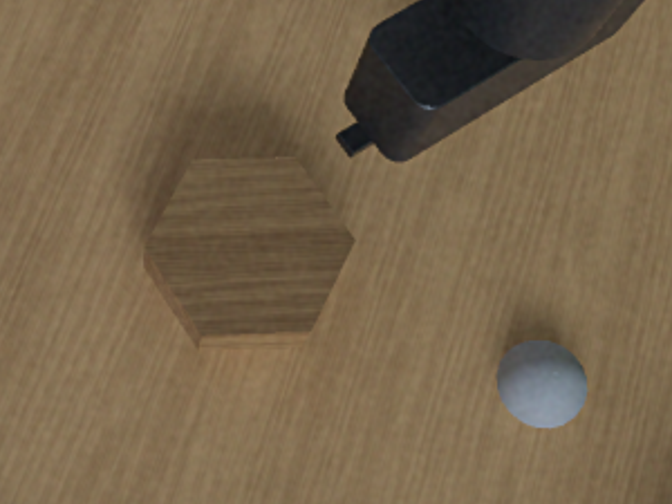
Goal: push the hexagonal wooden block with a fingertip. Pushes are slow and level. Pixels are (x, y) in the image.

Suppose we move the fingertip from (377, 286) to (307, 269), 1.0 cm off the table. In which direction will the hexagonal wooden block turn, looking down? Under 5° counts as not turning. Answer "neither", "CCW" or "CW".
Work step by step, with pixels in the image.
In the image, it goes mostly left.
The center of mass is at (246, 253).
The push's line passes through the center of mass.
Pushing left, through the center of mass, slides it with almost no turn.
Answer: neither
